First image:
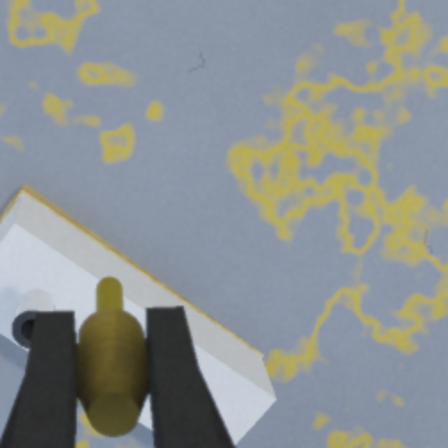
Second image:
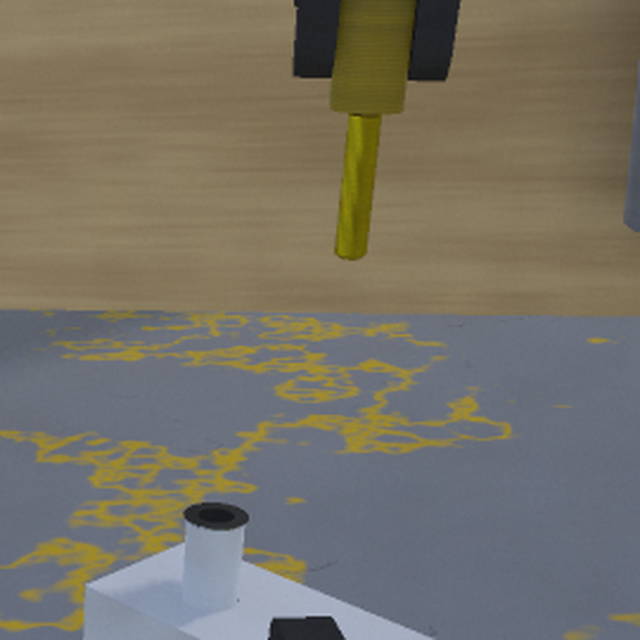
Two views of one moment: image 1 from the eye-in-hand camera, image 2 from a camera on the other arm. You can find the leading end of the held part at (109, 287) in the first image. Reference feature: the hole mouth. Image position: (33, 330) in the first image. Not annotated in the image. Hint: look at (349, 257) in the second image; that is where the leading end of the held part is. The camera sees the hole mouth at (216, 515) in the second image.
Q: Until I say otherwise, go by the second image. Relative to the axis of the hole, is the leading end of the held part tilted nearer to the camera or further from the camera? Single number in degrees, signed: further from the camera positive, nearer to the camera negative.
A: 0
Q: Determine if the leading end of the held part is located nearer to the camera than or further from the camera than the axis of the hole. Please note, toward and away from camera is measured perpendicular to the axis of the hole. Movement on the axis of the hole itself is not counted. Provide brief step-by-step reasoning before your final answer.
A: The second image: leading end at (349, 257), hole at (216, 515)
The first image: leading end at (109, 287), hole at (33, 330)
Let g be the gap along the axis, d the offset away from the second image's camera, and s the offset to the right in the second image
s ≈ 13.5 mm
In the second image it looks 33.6 mm out along the axis: 0.92 g + 0.4 d - 0.02 s = 33.6
In the first image it looks -7.9 mm out along the axis: 0.42 g - 0.9 d - 0.14 s = -7.9
Solving: g = 28.2 mm, d = 19.8 mm
Final answer: Further
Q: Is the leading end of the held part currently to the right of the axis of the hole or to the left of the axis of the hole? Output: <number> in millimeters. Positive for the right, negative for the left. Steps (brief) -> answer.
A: Leading end at (349, 257), hole at (216, 515)
Gap along the axis ≈ 28.2 mm
Pushed straight in, it lands at (327, 465)
Its miss has a component of 106.4 px to the right
Scale that way ≈ 7.89 px/mm
Offset = 106.4 / 7.89 = 13.5 mm
Final answer: 13.5
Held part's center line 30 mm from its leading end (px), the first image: (112, 381)
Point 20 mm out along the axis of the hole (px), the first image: (25, 379)
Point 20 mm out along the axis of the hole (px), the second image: (227, 359)
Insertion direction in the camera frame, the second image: [-0.01, 0.91, 0.41]
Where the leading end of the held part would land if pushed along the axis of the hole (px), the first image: (107, 228)
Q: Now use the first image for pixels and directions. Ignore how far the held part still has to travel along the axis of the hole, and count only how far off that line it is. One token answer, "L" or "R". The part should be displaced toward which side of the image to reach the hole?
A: L
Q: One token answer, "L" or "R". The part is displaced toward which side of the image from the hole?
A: R
